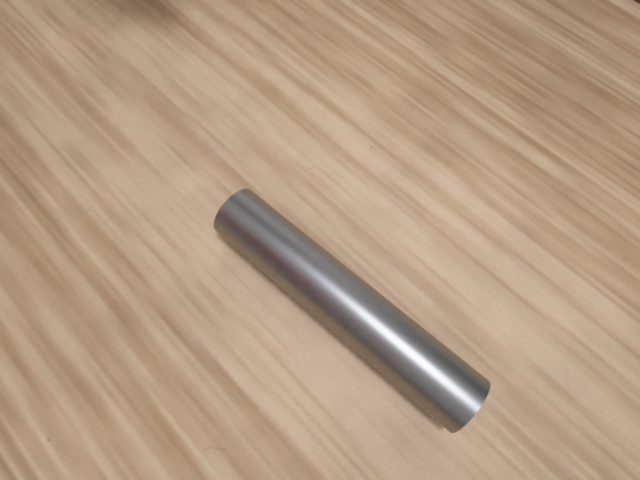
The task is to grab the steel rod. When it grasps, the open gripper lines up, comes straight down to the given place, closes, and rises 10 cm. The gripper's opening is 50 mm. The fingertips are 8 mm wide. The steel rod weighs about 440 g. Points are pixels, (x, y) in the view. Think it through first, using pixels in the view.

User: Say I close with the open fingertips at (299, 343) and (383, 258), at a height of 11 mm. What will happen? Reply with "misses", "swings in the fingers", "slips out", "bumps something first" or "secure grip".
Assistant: Way in: clear.
The fingers overlap it by 13 mm from their tips.
Width at the pads: 24 mm
Once gripped, the pads press on it about 5° from head-on.
Weight: about 440 g
Center of mass: (341, 299), 0 mm horizontally from the middle of where it's gripped
The pads can hold that.
Answer: secure grip
